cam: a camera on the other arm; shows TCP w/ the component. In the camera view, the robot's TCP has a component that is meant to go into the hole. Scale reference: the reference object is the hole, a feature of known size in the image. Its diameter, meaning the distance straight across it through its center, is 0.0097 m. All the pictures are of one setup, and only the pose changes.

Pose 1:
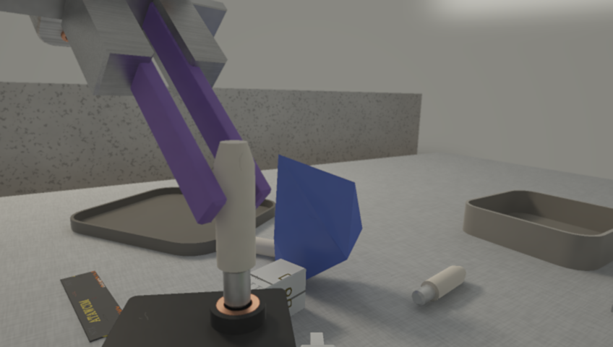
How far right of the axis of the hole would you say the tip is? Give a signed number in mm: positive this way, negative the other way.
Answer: -0.2
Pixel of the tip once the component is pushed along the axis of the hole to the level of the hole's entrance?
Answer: [237, 303]
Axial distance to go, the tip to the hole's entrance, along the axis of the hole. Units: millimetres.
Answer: 0.2 mm

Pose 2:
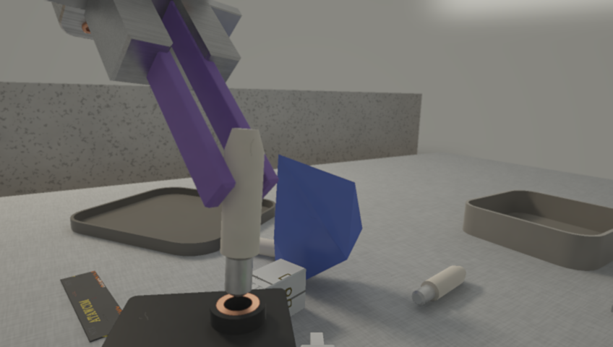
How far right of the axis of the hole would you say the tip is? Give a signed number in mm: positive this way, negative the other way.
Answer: 0.0
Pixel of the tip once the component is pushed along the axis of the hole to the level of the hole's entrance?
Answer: [238, 303]
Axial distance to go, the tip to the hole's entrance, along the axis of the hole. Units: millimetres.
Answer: 4.0 mm

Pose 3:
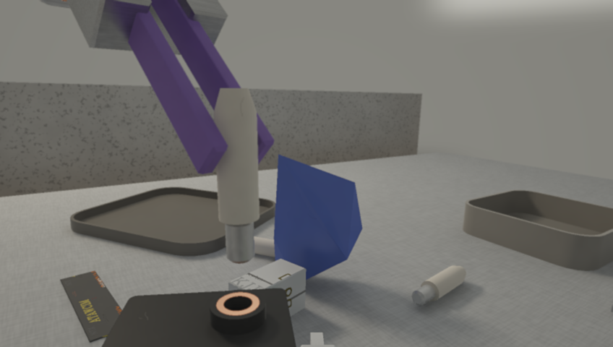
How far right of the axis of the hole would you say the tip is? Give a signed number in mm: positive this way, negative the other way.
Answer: +1.1
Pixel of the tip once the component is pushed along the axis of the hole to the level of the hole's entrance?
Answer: [241, 304]
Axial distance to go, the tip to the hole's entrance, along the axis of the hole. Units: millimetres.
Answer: 16.1 mm

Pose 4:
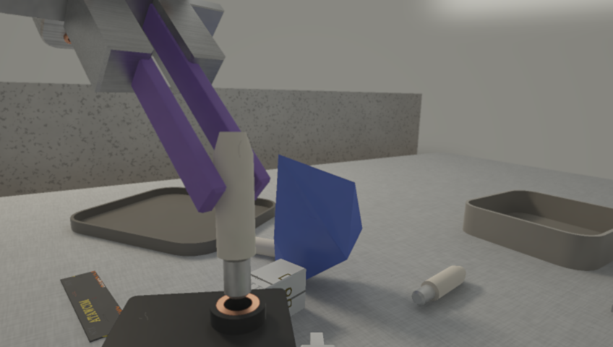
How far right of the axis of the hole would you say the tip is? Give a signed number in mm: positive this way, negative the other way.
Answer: -0.1
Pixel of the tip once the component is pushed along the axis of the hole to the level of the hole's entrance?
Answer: [237, 303]
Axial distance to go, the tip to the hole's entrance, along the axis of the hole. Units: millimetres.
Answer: 3.0 mm
